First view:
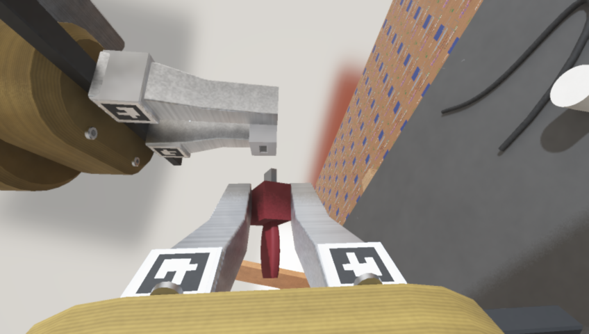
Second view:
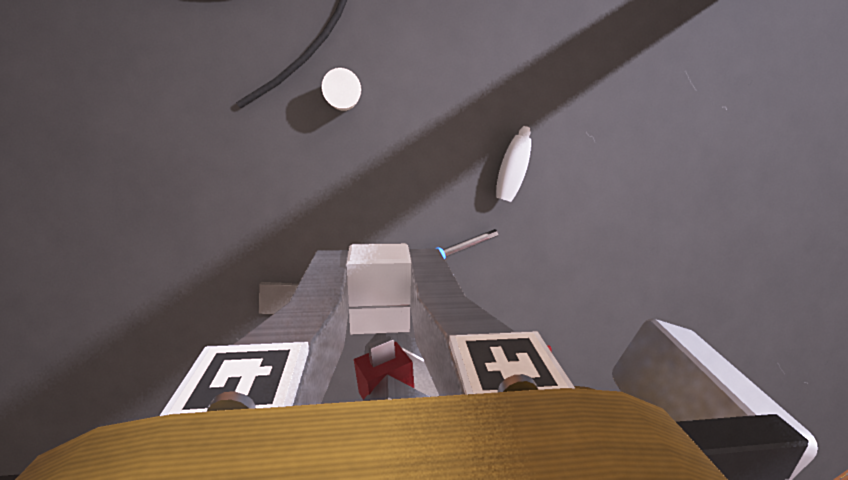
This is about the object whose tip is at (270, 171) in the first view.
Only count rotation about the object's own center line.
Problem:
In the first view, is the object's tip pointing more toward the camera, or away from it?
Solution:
away

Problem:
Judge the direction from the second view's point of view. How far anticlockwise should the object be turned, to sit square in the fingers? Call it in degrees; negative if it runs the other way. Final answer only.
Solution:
-24

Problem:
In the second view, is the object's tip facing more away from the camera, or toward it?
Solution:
toward
